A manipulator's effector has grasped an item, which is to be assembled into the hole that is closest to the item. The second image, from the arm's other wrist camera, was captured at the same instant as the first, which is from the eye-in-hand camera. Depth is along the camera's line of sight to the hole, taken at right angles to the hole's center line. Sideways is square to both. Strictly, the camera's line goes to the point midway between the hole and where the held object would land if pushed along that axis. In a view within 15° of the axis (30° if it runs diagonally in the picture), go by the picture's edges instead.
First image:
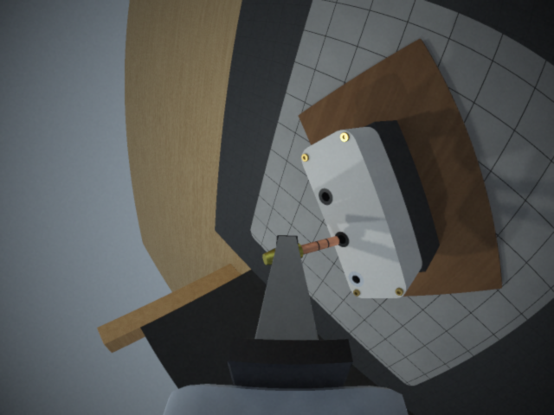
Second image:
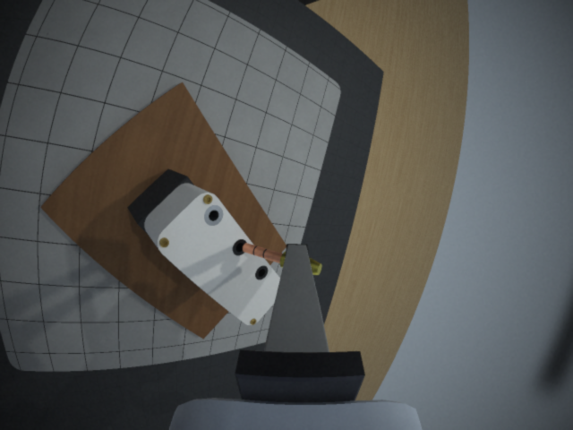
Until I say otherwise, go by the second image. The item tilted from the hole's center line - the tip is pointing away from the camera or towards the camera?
towards

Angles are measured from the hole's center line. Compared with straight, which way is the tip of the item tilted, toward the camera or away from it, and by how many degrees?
Toward the camera, 15°

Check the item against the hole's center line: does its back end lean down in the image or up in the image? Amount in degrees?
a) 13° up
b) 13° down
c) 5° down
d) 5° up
a

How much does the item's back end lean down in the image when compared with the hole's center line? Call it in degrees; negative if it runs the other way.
-13

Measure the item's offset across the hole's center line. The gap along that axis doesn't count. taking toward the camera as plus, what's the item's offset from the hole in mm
-1.2 mm

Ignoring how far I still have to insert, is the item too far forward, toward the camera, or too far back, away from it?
It's too far back.

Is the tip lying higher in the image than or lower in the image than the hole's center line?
higher

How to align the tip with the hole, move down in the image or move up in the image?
down
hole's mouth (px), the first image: (341, 239)
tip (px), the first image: (337, 240)
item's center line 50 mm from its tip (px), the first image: (270, 258)
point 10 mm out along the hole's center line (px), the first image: (333, 245)
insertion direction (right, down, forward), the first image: [0.71, -0.30, 0.64]
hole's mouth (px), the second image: (240, 247)
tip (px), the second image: (244, 247)
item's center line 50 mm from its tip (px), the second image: (314, 268)
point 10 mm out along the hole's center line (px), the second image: (248, 252)
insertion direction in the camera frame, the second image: [-0.67, -0.26, 0.70]
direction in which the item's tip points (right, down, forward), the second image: [-0.88, -0.19, 0.44]
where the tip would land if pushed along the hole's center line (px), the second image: (242, 245)
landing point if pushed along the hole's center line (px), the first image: (339, 238)

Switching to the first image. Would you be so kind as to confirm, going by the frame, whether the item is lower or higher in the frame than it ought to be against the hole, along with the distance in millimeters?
Higher, 1.4 mm

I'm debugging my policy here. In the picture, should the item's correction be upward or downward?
Downward

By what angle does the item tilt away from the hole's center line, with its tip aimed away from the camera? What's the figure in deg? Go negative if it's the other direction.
-12

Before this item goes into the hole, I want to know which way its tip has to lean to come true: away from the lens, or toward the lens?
Away from the lens

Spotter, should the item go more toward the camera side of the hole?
Yes

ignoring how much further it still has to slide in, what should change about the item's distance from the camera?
make it closer
